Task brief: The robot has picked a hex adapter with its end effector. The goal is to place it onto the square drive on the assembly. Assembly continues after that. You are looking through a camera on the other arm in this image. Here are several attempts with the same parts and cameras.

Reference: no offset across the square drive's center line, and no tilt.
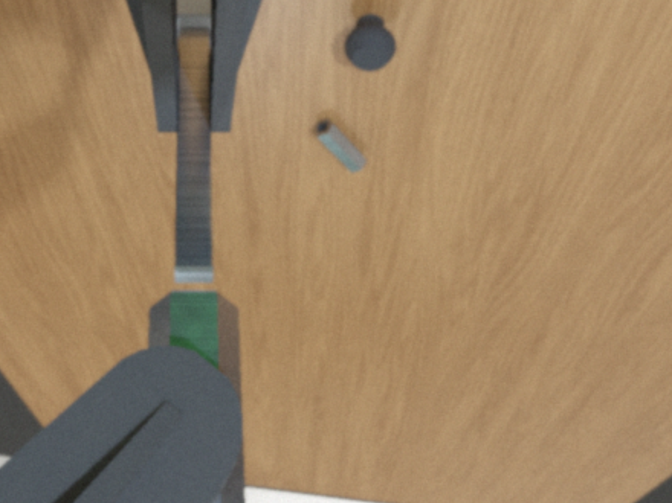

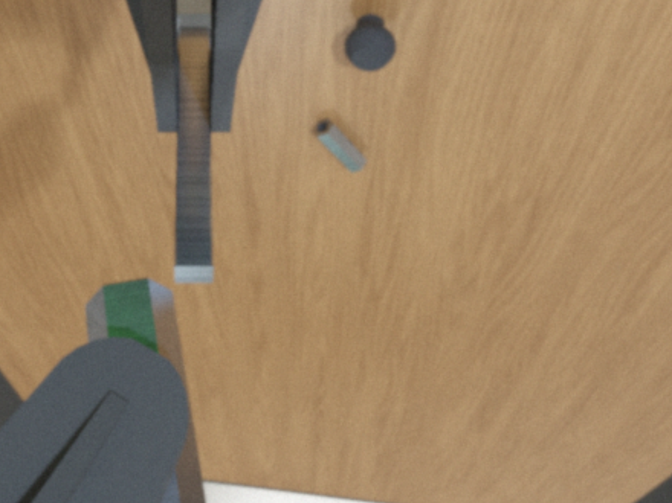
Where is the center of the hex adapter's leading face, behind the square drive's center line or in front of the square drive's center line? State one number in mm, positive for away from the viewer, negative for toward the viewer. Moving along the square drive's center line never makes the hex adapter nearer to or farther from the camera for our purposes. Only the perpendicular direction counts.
1.2

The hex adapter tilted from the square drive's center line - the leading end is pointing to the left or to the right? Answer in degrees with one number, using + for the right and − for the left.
-9

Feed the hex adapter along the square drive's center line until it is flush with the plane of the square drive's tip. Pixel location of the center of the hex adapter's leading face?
(129, 276)

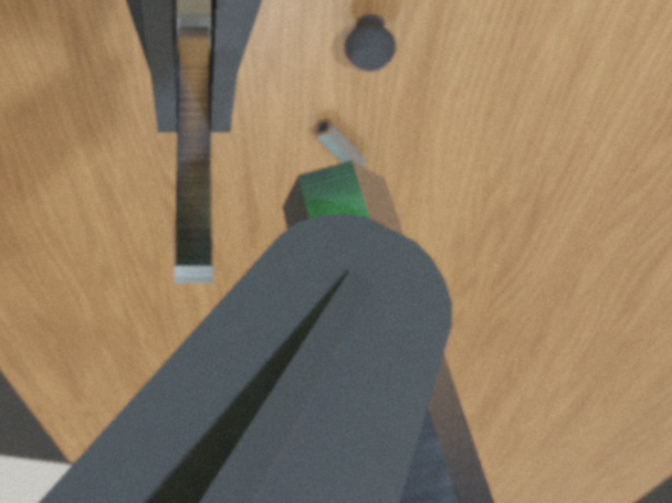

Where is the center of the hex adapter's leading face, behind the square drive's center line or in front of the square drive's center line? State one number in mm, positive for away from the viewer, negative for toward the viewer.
-26.7

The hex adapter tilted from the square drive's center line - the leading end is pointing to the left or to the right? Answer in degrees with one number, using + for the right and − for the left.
-7

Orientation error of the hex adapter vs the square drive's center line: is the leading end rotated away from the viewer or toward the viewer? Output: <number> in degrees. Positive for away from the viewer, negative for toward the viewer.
3

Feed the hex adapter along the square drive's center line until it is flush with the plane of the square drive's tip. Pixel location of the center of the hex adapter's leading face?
(331, 183)

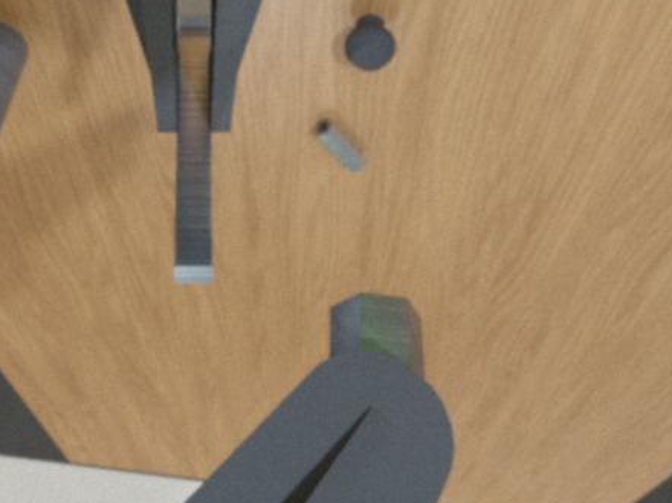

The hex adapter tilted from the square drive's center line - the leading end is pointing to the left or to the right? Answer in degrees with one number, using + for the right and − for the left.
7

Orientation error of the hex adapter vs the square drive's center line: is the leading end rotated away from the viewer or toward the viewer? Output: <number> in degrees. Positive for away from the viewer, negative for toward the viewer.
3

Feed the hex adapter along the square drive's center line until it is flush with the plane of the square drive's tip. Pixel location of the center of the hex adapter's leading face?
(369, 270)

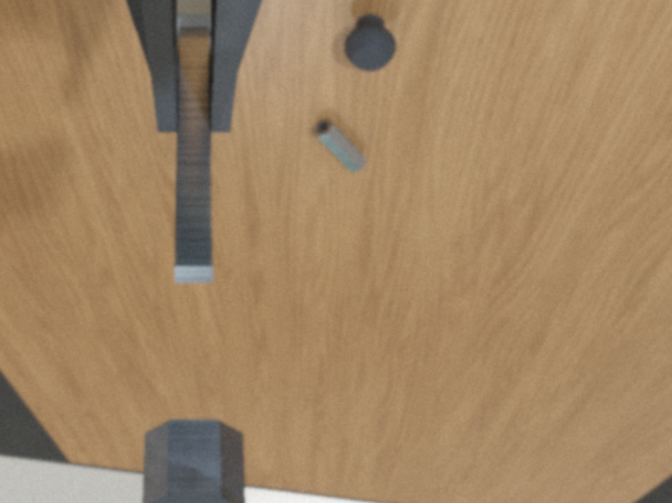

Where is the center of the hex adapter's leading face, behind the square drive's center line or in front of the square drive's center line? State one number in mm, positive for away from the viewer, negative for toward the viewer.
-0.1

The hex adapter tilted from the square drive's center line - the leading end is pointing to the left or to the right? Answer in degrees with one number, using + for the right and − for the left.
0

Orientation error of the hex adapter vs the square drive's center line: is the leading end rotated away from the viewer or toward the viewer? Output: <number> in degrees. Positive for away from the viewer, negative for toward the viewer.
0

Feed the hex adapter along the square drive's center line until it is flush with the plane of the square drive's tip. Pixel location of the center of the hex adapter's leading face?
(193, 274)
